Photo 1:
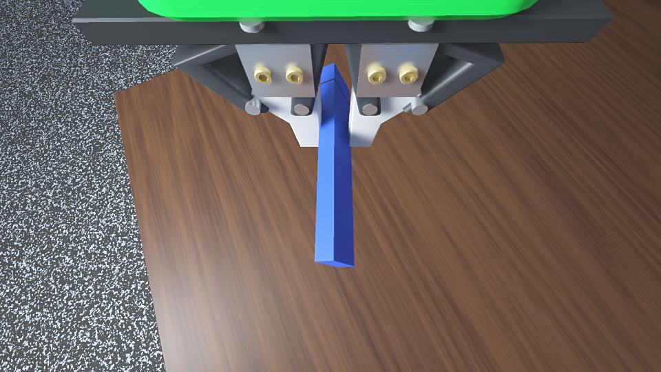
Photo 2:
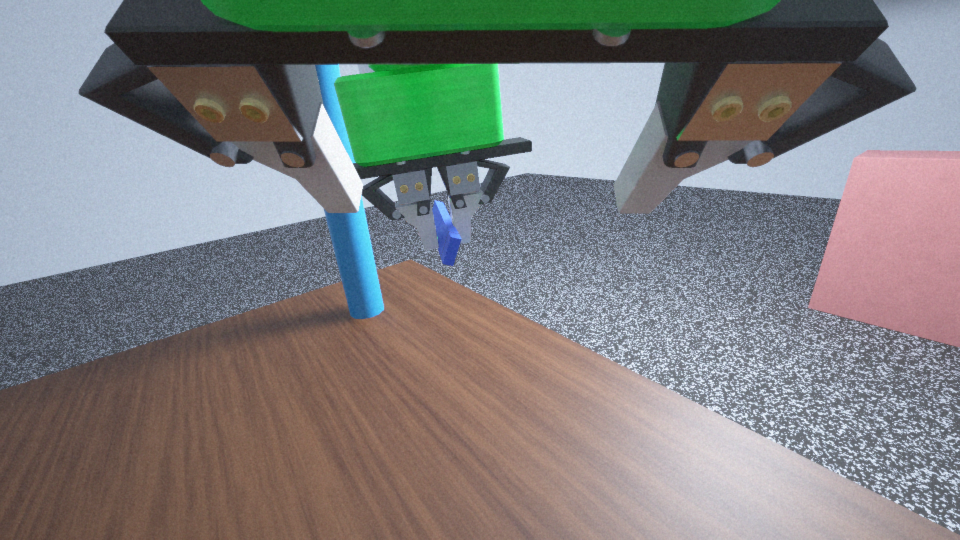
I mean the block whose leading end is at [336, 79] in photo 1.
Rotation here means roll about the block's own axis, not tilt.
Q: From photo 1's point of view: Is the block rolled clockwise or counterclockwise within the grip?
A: Counterclockwise
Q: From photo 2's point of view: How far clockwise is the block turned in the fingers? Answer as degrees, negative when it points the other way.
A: 25
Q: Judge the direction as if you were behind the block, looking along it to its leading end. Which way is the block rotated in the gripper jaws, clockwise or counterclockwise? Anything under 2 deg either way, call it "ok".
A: Counterclockwise
